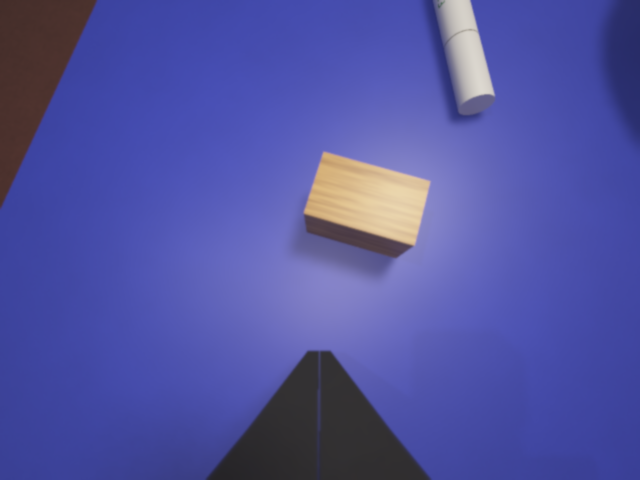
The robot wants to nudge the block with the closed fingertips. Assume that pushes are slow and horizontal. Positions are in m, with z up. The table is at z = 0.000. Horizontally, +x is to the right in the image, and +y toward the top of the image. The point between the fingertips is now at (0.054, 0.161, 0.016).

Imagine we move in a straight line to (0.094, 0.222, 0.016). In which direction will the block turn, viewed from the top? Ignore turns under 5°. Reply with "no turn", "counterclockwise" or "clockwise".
counterclockwise
